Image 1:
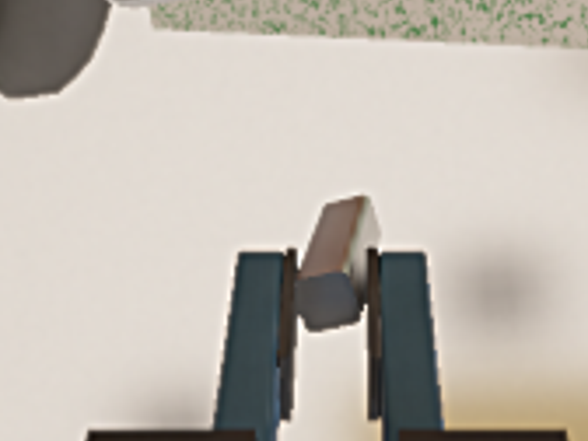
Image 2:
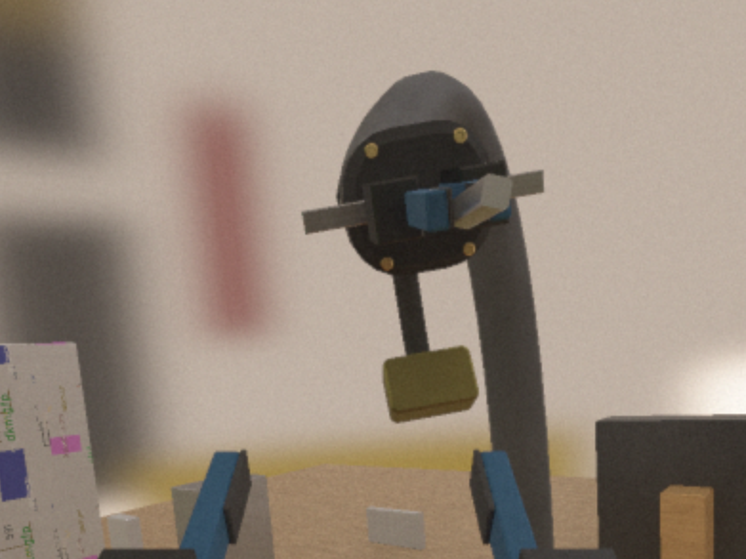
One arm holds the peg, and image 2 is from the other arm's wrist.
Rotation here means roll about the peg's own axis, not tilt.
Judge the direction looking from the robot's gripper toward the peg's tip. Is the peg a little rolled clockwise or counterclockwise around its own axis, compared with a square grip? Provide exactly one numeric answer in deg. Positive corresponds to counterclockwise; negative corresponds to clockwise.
18
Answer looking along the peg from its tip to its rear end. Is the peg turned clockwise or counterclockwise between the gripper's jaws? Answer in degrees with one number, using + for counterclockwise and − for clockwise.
-18
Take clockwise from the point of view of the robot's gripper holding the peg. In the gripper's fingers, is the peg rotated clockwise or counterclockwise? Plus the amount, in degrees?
counterclockwise, 18 degrees
